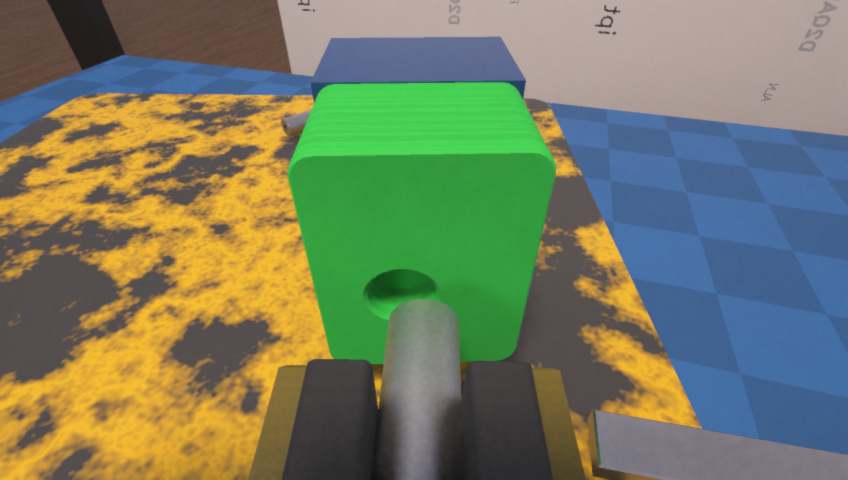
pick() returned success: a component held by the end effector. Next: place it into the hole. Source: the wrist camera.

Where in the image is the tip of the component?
[423, 322]
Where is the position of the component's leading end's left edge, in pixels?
[389, 321]
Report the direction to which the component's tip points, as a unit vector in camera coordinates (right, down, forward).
[0.03, -0.66, 0.75]
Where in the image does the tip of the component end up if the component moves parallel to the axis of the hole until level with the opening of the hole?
[422, 284]
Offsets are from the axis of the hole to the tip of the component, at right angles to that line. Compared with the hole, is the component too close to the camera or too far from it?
Too close
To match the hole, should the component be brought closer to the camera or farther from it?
Farther
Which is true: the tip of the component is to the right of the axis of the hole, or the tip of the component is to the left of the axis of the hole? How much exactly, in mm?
4.8 mm right
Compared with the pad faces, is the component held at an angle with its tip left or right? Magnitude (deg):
2 deg right
